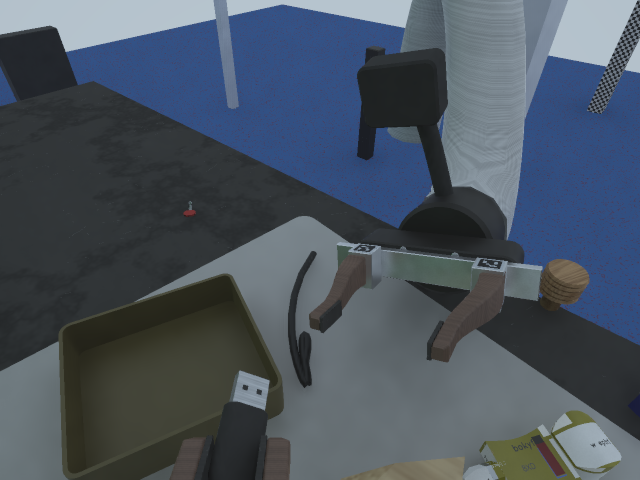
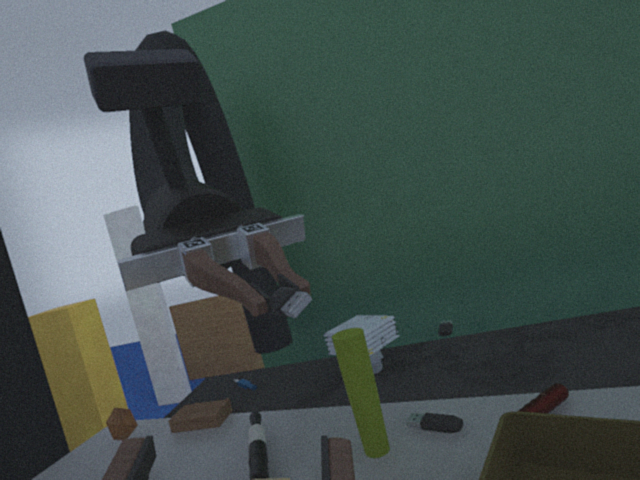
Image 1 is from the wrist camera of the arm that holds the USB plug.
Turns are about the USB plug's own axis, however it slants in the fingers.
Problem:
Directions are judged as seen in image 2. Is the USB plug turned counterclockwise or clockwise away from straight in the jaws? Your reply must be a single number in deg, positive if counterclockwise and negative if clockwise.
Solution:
29

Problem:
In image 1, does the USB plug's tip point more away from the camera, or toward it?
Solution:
Away
